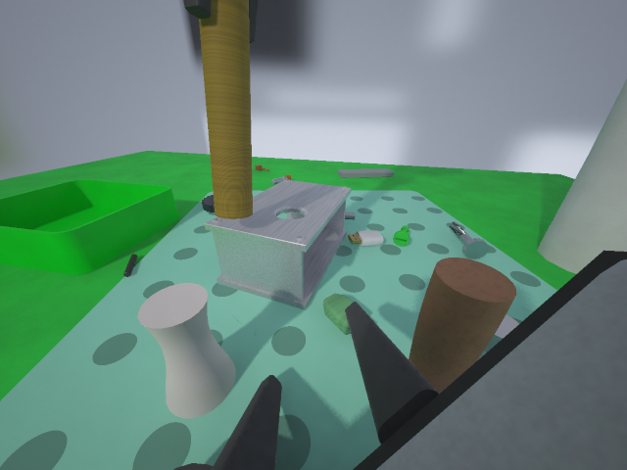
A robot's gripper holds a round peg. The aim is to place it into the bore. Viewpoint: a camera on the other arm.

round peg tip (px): x=234, y=213
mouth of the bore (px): x=290, y=212
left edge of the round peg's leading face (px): x=215, y=213
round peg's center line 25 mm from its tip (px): x=232, y=170
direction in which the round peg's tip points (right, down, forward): [-0.08, 0.93, 0.37]
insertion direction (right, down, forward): [-0.02, 0.88, 0.48]
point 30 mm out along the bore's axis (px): x=289, y=170
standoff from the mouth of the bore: 11.2 mm
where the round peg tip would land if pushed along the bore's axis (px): x=236, y=230
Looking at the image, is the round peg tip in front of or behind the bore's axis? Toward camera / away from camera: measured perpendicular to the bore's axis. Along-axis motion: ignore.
in front
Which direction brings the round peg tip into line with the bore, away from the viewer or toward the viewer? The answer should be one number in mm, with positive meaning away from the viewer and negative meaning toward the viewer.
22.3
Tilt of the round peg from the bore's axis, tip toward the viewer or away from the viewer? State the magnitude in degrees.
6.0° toward
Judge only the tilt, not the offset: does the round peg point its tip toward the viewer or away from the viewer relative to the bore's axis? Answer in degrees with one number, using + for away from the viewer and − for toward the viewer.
-6.0
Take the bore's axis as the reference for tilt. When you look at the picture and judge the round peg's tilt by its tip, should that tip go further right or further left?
The tip should go further right.
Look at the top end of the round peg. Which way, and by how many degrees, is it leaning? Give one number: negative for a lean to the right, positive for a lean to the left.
-4.6°
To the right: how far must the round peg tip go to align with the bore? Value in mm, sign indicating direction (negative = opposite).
36.4
